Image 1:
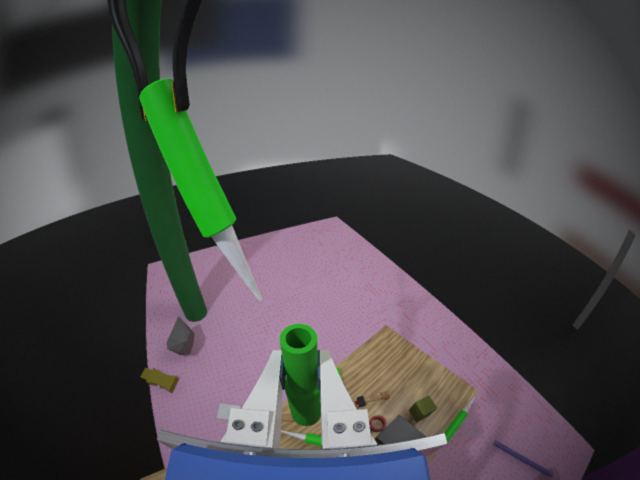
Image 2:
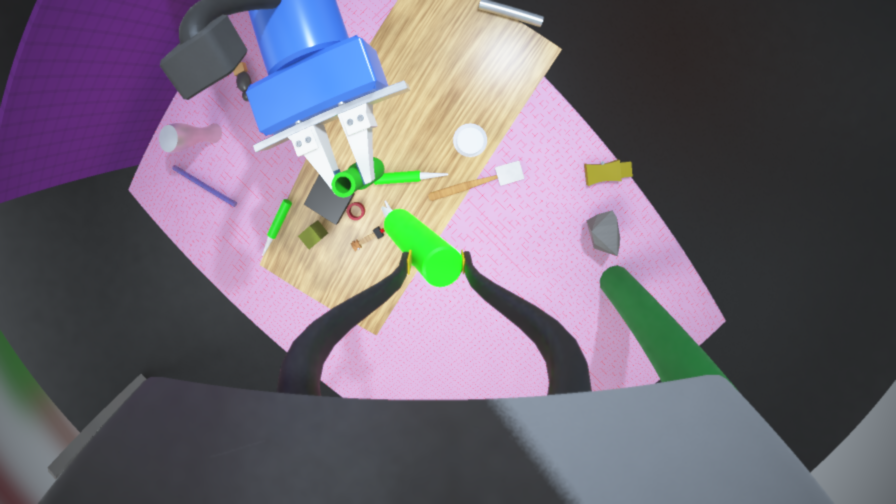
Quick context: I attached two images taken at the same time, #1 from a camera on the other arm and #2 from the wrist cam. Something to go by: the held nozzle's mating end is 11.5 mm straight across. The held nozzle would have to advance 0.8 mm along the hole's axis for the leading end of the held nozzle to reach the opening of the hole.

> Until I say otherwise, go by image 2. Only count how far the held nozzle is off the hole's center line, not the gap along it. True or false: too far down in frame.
True
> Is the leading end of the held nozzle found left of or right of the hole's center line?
Right
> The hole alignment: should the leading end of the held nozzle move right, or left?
Left
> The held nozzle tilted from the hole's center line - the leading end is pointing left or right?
Left
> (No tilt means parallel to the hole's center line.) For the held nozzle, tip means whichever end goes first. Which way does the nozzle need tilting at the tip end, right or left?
Right
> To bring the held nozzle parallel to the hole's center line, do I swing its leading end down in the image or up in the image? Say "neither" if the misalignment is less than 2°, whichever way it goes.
neither
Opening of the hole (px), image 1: (298, 338)
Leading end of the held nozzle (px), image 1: (260, 299)
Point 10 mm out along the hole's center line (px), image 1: (297, 324)
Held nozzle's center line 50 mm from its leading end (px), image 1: (213, 215)
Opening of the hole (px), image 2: (343, 184)
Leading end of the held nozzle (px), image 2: (382, 208)
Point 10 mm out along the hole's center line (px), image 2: (339, 187)
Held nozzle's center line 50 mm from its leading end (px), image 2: (401, 226)
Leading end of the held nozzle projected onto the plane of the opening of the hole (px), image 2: (383, 207)
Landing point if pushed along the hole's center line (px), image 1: (260, 300)
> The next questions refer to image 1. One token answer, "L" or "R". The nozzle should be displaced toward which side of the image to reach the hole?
R
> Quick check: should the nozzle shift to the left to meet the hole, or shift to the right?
It should shift to the right.
